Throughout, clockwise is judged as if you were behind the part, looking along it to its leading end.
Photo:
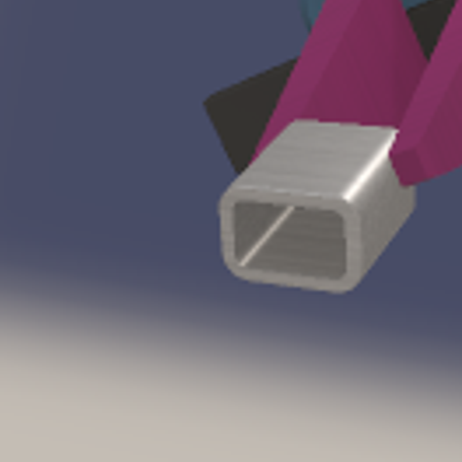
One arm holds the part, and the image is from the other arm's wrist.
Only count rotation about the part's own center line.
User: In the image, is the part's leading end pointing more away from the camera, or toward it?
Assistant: Toward

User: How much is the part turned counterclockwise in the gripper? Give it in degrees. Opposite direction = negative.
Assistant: 25

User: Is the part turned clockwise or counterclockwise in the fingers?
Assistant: Counterclockwise
